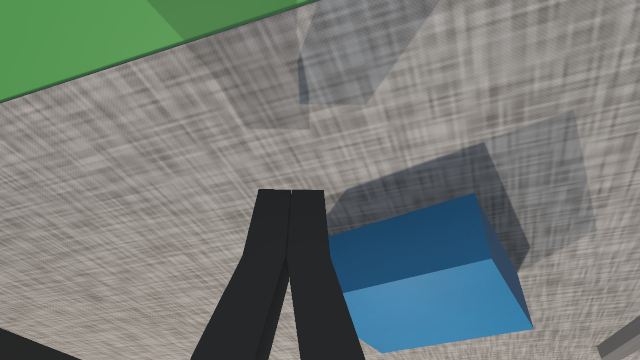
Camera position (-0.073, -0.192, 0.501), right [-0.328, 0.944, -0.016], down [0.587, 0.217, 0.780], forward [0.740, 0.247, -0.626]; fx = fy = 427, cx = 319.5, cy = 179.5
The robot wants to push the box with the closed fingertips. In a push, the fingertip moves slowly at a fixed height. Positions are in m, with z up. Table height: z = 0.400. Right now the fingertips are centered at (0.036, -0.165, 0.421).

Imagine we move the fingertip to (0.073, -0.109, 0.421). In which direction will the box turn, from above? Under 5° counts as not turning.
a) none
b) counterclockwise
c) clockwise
a

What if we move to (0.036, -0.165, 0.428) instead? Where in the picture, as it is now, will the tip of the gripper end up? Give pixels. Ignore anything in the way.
(291, 224)

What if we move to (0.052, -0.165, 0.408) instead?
(281, 201)
